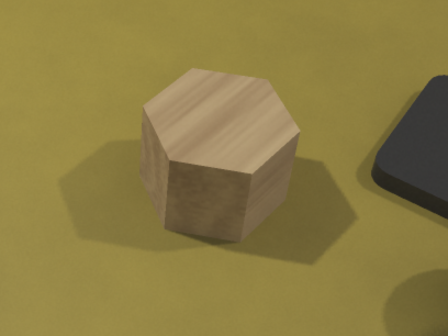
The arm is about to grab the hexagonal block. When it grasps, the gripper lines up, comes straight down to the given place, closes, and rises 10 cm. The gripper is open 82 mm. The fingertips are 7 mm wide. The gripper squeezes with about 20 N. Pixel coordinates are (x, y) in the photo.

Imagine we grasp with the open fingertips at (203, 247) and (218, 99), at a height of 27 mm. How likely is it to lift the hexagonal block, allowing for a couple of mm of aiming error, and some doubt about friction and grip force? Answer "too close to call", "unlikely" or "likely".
too close to call
